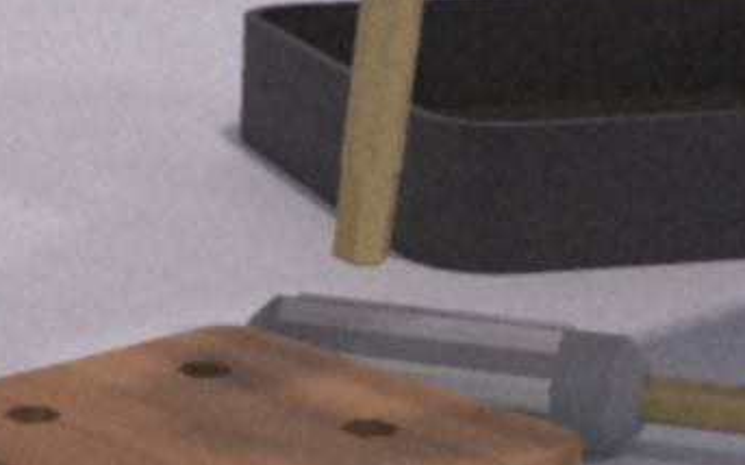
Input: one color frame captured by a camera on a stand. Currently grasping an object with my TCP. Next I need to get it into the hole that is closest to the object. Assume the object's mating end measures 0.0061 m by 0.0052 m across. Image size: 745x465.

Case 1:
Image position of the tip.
(359, 258)

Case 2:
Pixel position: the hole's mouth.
(370, 428)

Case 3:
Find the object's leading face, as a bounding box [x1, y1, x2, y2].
[332, 249, 387, 267]

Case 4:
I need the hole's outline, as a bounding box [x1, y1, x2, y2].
[340, 418, 399, 437]

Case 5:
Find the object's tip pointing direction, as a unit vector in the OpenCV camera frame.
[-0.05, 0.91, 0.41]

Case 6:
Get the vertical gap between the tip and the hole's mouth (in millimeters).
18.6

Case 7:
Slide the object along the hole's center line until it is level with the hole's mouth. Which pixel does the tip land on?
(352, 427)

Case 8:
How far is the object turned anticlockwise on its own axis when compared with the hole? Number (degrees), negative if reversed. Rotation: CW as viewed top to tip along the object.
1

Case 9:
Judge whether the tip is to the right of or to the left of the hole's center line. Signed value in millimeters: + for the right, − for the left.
-1.9

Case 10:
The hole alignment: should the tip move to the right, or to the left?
right
